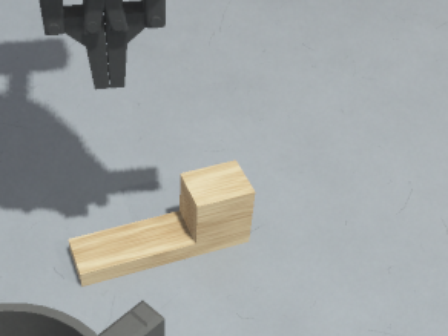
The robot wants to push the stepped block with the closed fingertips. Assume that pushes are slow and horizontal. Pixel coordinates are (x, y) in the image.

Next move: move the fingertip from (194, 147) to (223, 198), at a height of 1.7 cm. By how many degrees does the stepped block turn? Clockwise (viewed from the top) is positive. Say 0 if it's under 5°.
13
